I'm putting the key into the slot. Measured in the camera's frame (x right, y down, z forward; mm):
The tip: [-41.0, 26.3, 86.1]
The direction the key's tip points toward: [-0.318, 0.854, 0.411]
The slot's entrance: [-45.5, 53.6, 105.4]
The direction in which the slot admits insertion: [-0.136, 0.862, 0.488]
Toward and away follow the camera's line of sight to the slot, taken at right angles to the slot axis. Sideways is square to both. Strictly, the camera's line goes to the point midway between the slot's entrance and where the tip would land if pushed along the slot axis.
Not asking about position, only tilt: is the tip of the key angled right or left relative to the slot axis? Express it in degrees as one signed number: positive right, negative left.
-11
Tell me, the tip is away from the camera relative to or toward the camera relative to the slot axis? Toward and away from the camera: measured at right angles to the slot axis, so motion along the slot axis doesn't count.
Toward
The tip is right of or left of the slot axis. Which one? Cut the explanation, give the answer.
Left
